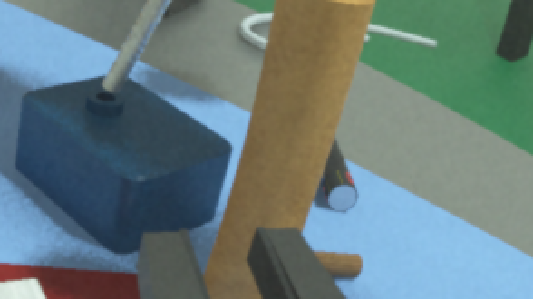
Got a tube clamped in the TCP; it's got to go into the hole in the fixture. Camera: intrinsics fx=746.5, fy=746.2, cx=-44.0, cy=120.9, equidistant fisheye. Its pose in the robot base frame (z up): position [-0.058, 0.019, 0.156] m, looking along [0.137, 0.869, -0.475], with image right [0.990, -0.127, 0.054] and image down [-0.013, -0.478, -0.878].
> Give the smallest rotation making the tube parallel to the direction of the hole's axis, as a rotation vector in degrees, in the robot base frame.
[-4, -19, 0]
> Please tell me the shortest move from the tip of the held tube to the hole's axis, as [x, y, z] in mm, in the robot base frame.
[-1.2, 0.0, 0.0]
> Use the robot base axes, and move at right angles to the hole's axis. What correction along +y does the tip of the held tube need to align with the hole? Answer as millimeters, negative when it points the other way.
0
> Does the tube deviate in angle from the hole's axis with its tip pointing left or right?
Left
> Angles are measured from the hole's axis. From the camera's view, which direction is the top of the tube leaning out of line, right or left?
Right
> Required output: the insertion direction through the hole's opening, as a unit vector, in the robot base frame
[0.00, 0.00, -1.00]
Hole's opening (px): (106,97)
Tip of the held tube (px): (110,87)
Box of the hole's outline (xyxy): [96, 92, 116, 101]
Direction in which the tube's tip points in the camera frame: [-0.38, 0.80, 0.46]
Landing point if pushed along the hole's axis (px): (109,97)
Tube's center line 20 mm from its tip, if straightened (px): (117,41)
